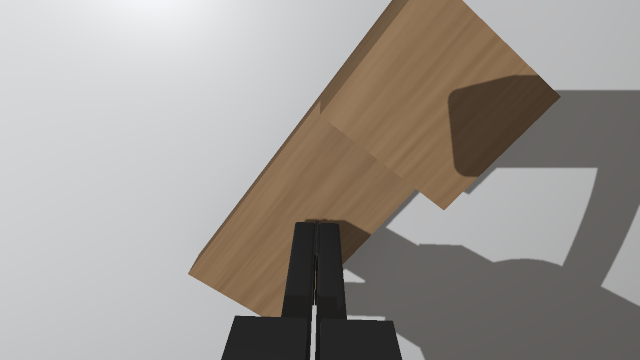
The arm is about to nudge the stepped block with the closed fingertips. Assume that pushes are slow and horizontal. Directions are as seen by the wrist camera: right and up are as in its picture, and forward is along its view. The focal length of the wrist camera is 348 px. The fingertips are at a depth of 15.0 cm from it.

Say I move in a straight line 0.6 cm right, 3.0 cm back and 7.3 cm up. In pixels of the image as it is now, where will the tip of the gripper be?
(334, 49)

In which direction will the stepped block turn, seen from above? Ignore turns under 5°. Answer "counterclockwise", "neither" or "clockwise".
clockwise
